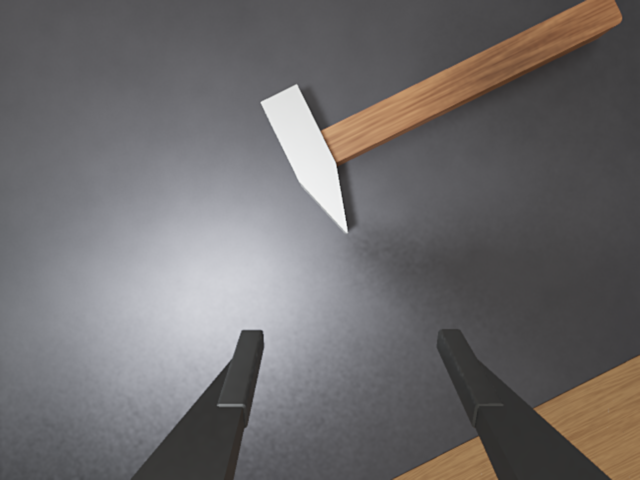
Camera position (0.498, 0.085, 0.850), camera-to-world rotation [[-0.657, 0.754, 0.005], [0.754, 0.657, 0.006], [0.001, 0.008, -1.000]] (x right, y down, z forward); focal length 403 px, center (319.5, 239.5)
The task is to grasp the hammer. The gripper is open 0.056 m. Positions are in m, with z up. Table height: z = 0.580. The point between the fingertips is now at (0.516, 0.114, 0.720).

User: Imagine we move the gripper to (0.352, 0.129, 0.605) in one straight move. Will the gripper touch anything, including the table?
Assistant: No.

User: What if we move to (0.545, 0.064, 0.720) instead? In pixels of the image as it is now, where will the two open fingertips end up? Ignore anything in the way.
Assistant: (89, 305) and (262, 305)

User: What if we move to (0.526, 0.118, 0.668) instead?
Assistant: (272, 331) and (395, 331)

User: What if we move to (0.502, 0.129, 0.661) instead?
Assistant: (325, 304) and (444, 304)

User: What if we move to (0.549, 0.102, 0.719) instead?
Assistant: (172, 389) and (344, 389)

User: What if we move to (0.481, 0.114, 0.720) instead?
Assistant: (335, 257) and (507, 257)

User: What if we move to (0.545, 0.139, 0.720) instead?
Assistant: (264, 454) and (436, 454)

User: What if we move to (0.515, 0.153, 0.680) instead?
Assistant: (348, 373) and (480, 372)

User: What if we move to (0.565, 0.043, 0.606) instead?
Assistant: (149, 275) and (241, 275)
